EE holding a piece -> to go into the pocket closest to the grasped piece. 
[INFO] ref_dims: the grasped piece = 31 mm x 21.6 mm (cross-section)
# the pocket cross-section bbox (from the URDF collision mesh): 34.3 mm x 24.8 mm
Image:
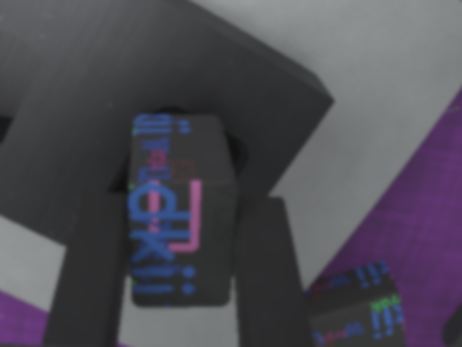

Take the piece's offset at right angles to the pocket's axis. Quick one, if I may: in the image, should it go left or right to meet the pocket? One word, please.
left
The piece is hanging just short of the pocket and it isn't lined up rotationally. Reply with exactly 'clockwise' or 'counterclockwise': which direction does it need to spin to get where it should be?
clockwise
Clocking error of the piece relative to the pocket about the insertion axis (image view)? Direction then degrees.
CCW 30 deg
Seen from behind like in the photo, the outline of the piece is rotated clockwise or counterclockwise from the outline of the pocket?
counterclockwise
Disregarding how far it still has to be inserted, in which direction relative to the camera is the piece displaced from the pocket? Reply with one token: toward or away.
toward
